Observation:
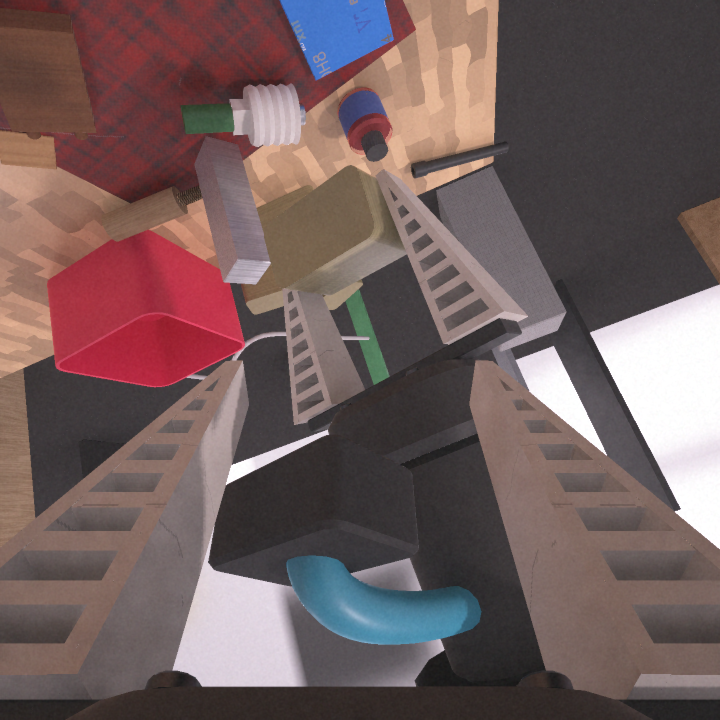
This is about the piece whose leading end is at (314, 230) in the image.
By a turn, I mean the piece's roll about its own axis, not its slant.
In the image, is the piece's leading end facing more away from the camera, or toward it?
toward

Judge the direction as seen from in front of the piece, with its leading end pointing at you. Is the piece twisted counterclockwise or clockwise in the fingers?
clockwise
